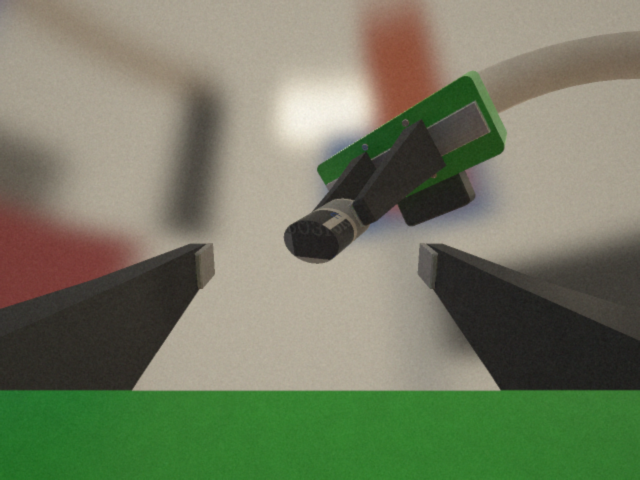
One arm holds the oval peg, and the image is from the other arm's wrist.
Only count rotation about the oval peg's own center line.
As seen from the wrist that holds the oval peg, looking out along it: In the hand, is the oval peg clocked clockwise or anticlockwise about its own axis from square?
anticlockwise
